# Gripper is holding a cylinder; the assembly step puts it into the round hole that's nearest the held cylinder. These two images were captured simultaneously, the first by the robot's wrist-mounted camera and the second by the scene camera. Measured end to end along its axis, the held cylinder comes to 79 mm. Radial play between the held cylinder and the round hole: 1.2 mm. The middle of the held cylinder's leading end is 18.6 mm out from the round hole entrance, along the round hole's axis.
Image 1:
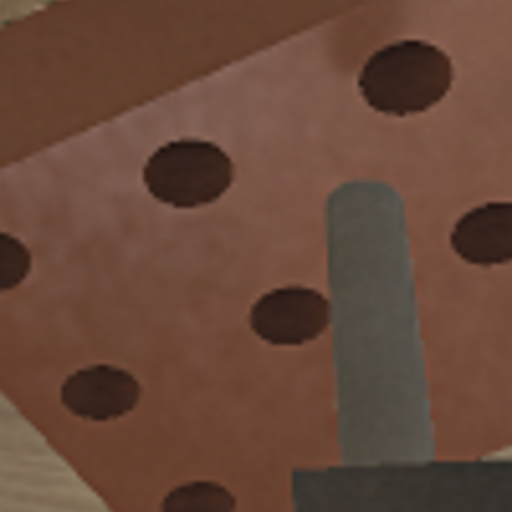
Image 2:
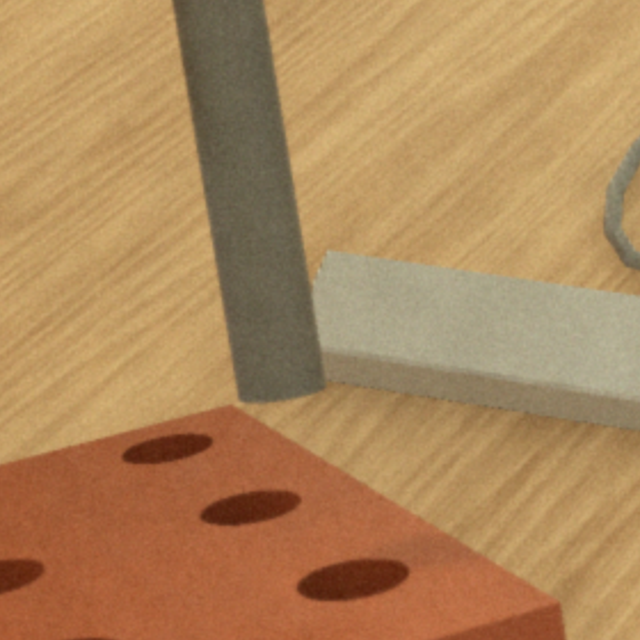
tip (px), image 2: (282, 392)
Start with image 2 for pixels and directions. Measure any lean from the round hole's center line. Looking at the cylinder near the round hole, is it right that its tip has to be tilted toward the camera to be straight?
No
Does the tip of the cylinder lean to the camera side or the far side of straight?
It leans to the camera side, by 5°.
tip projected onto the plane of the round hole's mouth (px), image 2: (311, 558)
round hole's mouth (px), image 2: (353, 579)
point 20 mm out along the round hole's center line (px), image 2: (321, 395)
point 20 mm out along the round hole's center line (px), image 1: (436, 180)
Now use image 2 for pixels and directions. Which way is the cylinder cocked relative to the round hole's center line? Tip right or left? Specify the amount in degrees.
0°
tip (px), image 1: (364, 208)
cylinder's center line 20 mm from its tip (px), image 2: (251, 206)
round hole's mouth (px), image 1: (406, 78)
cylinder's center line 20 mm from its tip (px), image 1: (375, 331)
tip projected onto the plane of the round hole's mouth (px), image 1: (342, 113)
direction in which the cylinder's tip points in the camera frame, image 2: [0.17, 0.98, 0.10]
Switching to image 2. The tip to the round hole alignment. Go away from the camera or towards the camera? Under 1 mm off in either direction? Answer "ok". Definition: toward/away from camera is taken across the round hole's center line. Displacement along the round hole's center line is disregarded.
towards
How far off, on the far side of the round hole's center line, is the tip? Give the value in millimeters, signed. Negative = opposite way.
9
